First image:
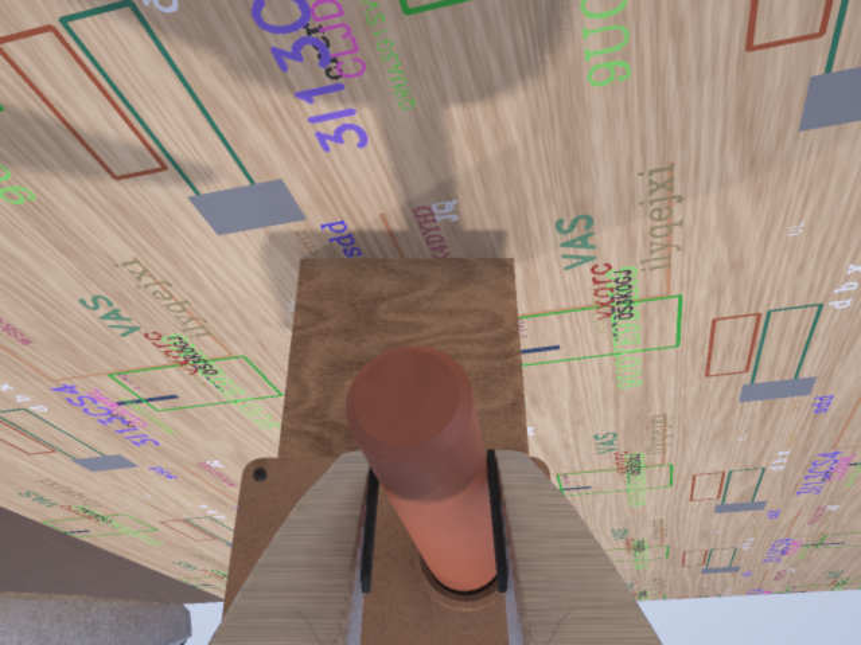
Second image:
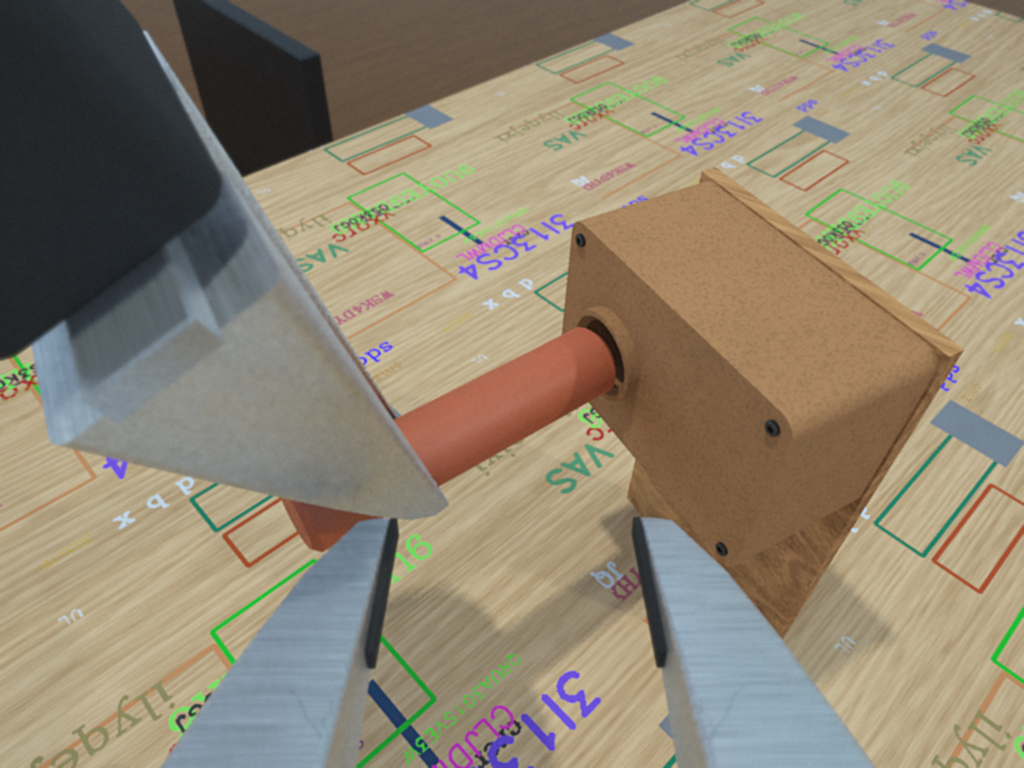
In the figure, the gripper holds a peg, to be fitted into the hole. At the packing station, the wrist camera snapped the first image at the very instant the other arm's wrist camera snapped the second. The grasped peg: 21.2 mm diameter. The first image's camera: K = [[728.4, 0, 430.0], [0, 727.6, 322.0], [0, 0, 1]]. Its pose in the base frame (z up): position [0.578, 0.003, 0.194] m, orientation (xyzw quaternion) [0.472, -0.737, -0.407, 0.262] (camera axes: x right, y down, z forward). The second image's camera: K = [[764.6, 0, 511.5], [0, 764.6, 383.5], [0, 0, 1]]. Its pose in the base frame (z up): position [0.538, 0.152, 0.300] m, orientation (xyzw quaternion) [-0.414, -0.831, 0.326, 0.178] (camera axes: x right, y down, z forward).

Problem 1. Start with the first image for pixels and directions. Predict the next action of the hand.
Swing the peg's rear end 8° to the right, pivoting on its tip. Then guide it straight in.
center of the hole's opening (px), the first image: (465, 553)
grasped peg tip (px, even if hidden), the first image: (465, 552)
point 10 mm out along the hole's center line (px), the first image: (466, 543)
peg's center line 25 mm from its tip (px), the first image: (455, 525)
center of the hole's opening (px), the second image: (599, 356)
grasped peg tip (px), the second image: (596, 357)
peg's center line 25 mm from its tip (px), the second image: (529, 392)
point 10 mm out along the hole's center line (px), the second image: (571, 367)
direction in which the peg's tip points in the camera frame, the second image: [0.80, -0.42, 0.43]
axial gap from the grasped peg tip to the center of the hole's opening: 1.3 mm
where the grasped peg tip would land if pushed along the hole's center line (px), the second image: (599, 356)
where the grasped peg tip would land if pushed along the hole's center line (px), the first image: (465, 553)
